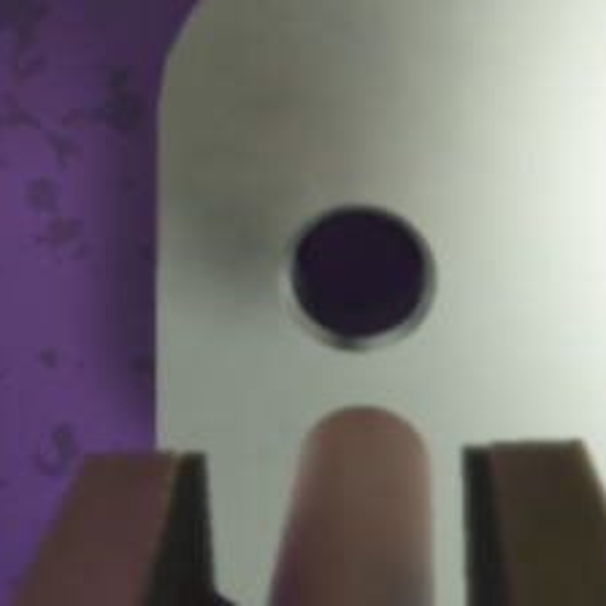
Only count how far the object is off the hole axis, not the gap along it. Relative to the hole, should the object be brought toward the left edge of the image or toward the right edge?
It should be brought toward the left edge.
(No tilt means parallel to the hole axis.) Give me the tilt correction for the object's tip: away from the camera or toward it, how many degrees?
Toward the camera, 7°
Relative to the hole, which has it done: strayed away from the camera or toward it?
away
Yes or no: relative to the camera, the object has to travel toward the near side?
Yes
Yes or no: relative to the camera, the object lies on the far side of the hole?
Yes
